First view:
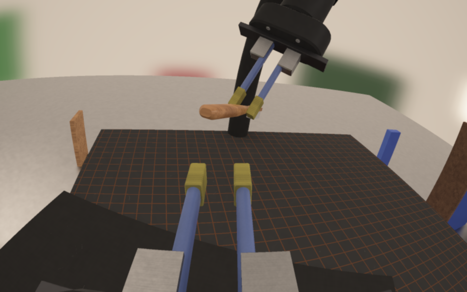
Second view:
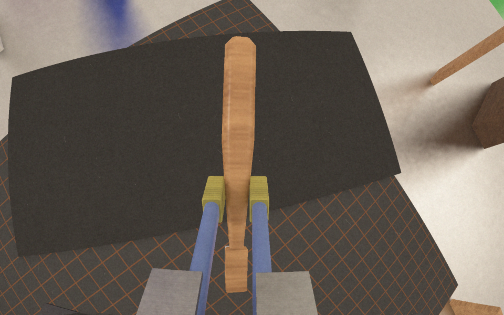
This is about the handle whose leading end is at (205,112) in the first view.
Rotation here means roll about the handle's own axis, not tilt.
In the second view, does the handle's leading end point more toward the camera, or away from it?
away
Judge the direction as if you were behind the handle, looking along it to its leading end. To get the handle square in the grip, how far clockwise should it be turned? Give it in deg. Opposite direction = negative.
-12
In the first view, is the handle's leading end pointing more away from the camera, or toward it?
toward
